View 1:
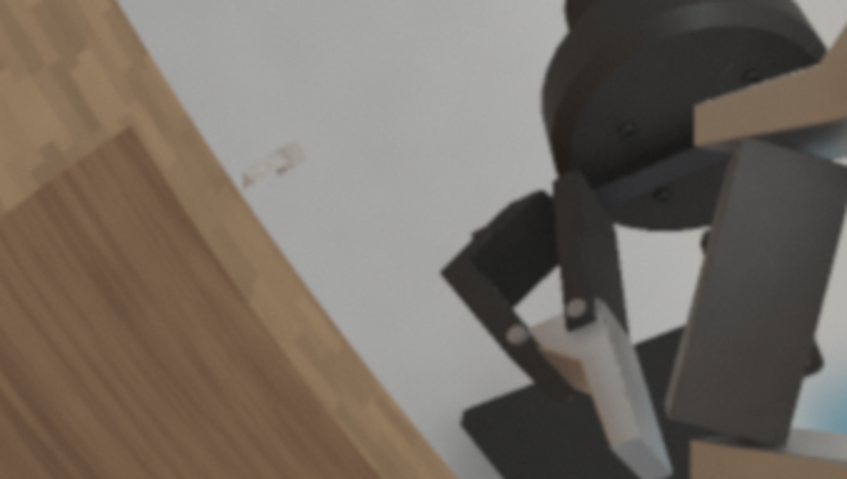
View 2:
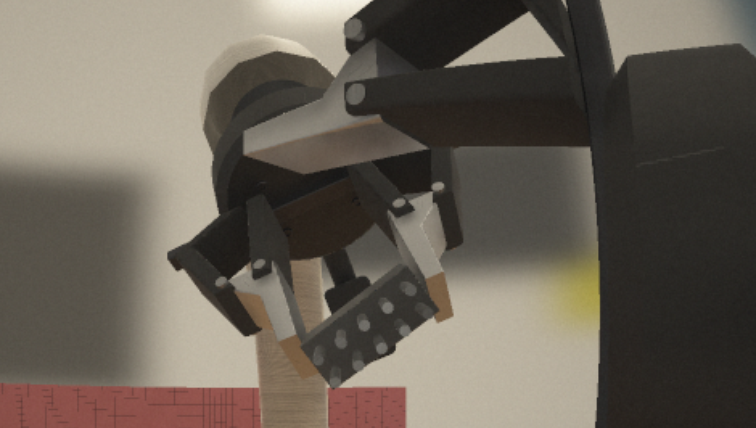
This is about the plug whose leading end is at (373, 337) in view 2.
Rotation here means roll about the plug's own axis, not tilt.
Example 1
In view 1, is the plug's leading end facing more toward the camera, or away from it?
Away
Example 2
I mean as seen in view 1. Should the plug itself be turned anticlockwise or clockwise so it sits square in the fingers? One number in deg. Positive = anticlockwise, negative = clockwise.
+14.1
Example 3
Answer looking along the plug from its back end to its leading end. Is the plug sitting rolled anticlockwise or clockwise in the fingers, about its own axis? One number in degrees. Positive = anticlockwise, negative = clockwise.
-14.1
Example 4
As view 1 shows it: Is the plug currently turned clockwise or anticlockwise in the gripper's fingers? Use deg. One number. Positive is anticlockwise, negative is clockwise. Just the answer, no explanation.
-14.1
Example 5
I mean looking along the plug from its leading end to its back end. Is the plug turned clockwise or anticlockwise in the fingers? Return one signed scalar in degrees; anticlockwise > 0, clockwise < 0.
+14.1
